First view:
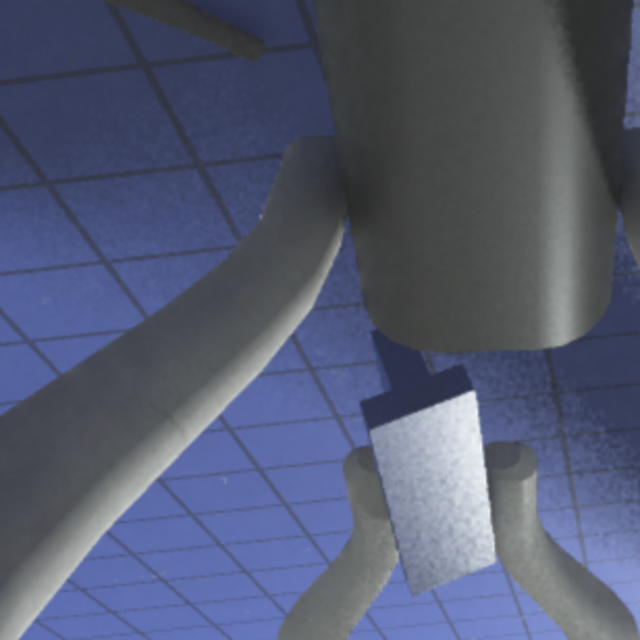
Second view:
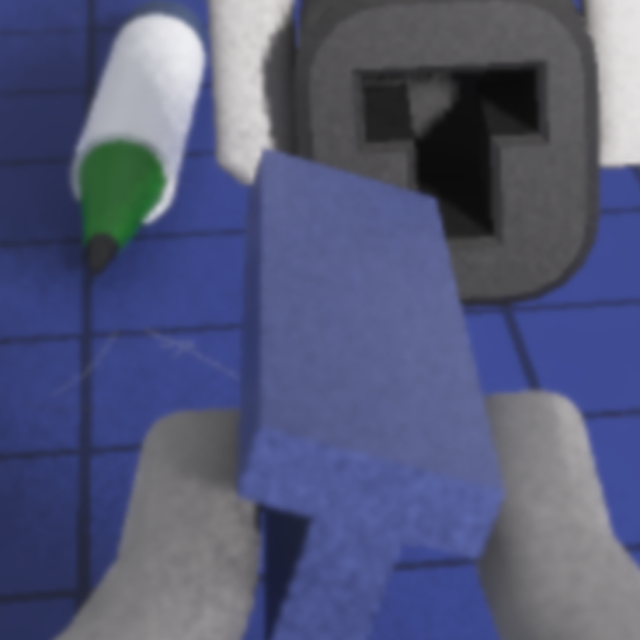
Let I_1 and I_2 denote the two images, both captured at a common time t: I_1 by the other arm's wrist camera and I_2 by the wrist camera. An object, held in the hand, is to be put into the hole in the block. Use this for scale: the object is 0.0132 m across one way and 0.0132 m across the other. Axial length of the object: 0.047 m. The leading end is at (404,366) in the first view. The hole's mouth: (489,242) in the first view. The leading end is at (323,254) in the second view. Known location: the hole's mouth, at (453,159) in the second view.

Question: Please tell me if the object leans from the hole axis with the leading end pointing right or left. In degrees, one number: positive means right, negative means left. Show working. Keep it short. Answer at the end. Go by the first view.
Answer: Leading end at (404,366)
30 mm back along its center line: (428,484)
If it were straight, that would be at (421,487)
The difference has a component of 7.3 px right
At about 7.19 px/mm, that's 7.3 / 7.19 = 1.0 mm
Its back end leans asin(1.0 / 30) = 2° that way, so its leading end points left
So: -2

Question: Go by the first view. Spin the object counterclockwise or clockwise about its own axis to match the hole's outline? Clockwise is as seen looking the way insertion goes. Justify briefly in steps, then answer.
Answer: Across its leading end, its midline runs from (352,385) to (455,347)
Matched to the hole, that would run from (350,368) to (459,363)
So it's rolled about 21° clockwise
So: Counterclockwise
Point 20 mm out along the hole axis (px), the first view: (494,349)
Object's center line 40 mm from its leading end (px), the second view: (340,504)
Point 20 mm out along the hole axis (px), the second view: (467,236)
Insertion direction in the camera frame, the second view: [-0.06, -0.38, 0.92]
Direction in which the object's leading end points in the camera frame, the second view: [-0.10, -0.39, 0.92]
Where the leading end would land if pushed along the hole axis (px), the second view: (325,164)
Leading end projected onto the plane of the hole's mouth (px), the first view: (388,246)

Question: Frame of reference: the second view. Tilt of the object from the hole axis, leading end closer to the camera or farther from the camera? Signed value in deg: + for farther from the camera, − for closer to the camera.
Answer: -1

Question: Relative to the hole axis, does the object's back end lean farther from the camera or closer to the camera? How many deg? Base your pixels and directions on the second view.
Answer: Farther, 1°
